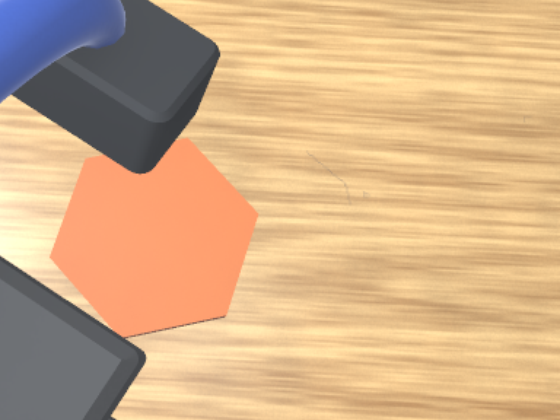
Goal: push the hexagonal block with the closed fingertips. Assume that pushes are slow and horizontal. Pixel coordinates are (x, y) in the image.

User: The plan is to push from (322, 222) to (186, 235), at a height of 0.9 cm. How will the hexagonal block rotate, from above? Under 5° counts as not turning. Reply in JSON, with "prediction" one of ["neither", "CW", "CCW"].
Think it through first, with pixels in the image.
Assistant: In the image, it goes mostly left.
The center of mass is at (155, 238).
The push's line passes through the center of mass.
Pushing left, through the center of mass, slides it with almost no turn.
Answer: {"prediction": "neither"}
